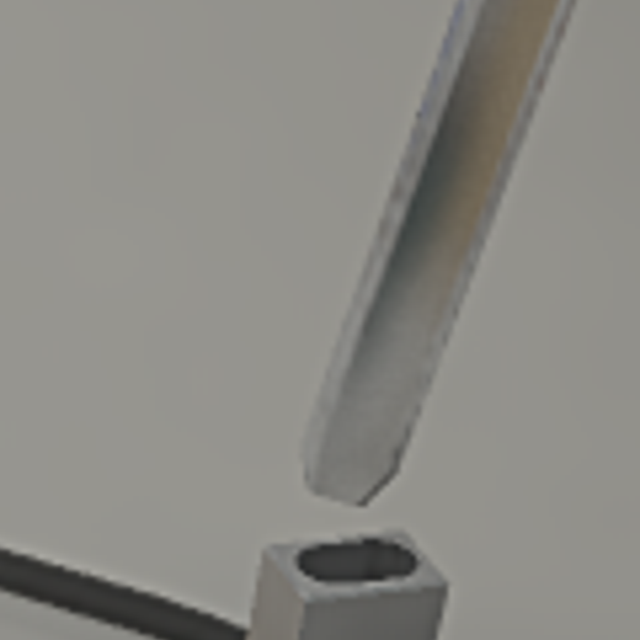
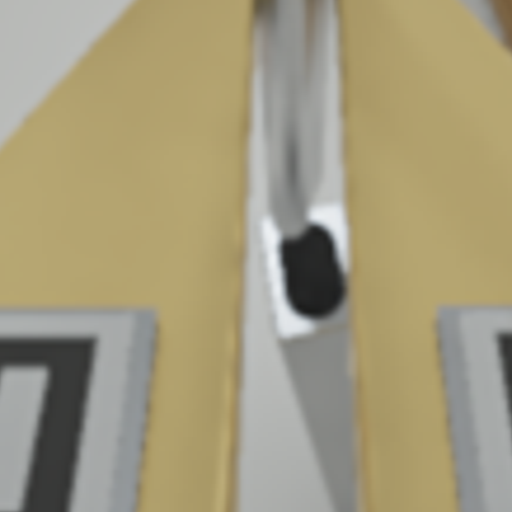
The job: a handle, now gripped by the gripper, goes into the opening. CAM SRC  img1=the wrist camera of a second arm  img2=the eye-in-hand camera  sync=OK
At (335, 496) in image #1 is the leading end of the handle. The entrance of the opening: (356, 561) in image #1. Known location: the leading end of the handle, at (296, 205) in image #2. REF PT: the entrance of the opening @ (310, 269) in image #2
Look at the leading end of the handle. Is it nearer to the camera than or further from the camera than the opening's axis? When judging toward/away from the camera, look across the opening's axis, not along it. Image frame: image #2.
Further
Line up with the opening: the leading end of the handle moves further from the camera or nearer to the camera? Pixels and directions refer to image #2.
Nearer
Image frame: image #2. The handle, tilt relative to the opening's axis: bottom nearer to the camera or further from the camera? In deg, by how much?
13° further
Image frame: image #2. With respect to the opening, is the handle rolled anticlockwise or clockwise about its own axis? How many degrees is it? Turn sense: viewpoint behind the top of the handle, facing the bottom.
26° clockwise
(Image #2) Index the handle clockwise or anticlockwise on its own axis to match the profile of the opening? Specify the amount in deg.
26° anticlockwise
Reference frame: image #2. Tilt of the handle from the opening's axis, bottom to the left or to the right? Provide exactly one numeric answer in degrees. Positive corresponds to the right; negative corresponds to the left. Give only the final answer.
-4
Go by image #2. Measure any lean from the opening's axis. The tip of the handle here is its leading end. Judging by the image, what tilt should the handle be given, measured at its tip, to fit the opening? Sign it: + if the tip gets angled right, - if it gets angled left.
4°
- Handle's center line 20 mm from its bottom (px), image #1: (411, 289)
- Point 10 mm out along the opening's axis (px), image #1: (376, 469)
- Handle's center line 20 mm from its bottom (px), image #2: (296, 142)
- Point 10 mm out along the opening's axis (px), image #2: (299, 225)
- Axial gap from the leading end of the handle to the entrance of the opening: 7.6 mm
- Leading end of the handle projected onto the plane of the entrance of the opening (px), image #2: (305, 238)
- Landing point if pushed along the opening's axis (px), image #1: (321, 566)
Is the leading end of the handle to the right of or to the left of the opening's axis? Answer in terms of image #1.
Left
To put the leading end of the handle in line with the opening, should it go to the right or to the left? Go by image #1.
Right
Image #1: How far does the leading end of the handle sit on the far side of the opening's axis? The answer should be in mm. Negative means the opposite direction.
-1.9
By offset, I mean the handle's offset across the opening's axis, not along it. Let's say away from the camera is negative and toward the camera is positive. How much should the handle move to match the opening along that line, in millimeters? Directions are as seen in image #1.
-1.9 mm
